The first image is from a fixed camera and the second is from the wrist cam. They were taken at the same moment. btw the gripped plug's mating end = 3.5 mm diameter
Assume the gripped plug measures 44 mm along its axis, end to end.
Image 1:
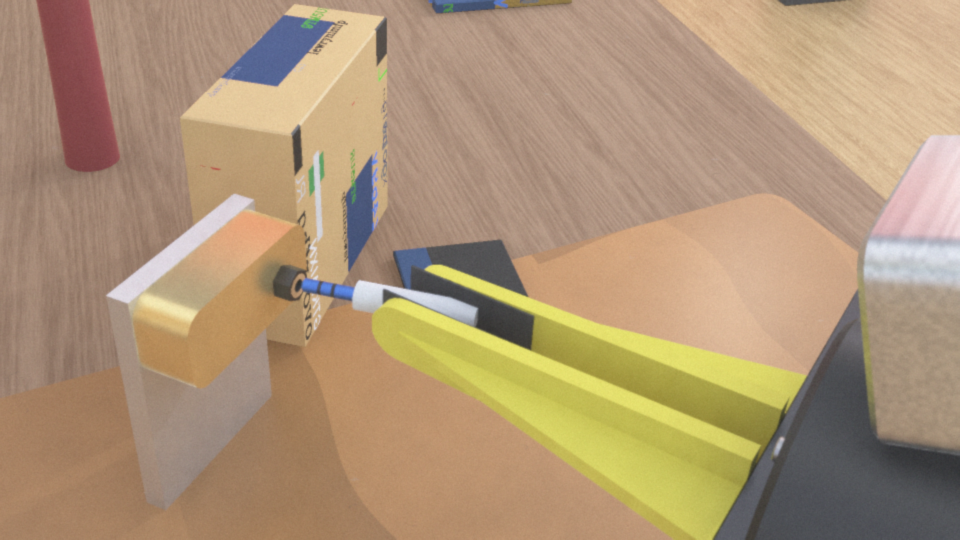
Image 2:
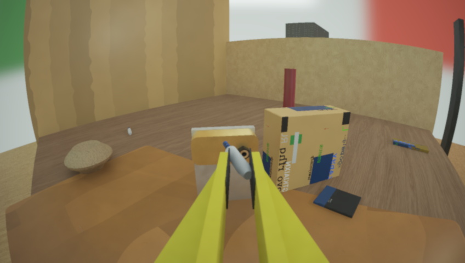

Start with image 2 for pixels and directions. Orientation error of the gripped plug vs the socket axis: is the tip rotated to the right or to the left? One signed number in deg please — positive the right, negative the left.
-10.0
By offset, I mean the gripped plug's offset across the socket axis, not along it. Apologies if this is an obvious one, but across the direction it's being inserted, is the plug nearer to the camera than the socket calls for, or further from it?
nearer
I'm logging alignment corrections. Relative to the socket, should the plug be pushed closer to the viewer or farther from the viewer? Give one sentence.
It should be pushed farther from the viewer.
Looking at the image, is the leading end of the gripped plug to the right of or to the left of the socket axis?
Left
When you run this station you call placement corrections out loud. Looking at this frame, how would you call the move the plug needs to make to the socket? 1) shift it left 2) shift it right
2
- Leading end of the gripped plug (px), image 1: [303, 284]
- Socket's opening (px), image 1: [298, 285]
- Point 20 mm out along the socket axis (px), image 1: [364, 307]
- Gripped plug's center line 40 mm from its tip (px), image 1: [460, 315]
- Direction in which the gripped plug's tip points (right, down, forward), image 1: [-0.97, -0.18, 0.17]
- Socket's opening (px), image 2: [244, 154]
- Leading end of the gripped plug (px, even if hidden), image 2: [225, 143]
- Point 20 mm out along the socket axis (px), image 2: [249, 166]
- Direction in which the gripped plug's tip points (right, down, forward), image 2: [-0.31, -0.30, 0.90]
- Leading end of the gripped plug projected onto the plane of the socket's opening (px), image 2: [223, 137]
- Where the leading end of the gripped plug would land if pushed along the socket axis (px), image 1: [263, 271]
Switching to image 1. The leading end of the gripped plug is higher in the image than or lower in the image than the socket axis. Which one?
Higher
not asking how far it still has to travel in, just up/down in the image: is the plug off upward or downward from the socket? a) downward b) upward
b
